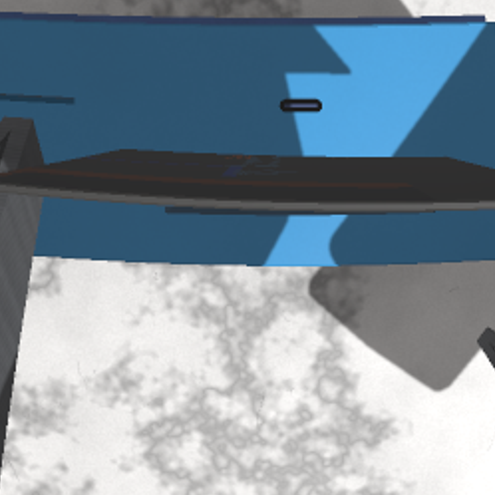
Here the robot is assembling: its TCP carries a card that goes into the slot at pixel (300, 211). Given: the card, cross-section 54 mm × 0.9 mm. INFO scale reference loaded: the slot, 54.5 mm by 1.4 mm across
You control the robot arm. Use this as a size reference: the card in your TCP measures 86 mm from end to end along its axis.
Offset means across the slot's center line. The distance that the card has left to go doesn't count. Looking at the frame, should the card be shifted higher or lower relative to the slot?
Lower

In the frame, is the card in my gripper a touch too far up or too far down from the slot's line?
up

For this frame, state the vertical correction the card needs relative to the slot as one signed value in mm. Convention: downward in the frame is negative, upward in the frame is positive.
-12.8 mm

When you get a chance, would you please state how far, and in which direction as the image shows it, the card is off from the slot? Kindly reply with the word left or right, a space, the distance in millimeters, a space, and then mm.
left 3.2 mm

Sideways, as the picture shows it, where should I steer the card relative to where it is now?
Further right
